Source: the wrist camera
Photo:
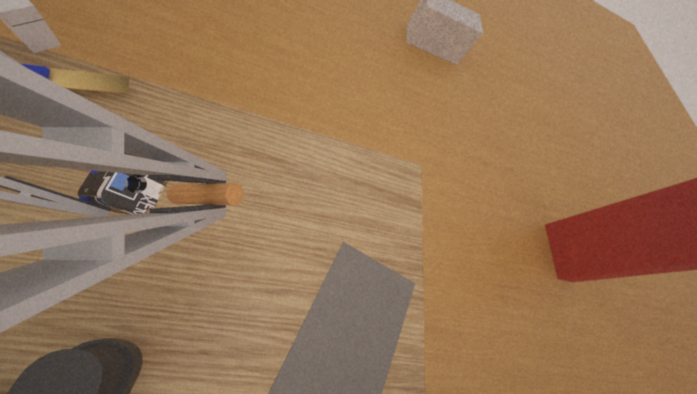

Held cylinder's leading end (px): [177, 194]
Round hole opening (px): [136, 183]
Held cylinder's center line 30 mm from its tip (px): [222, 194]
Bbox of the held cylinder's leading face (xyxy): [166, 184, 186, 203]
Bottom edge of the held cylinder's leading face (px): [176, 203]
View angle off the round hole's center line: 26°
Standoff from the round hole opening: 33 mm
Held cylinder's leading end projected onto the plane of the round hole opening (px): [136, 191]
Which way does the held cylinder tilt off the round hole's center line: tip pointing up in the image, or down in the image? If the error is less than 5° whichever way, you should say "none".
none
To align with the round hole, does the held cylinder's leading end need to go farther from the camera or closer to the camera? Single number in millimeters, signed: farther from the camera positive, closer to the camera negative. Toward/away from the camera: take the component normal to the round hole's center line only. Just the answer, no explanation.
0
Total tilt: 2°
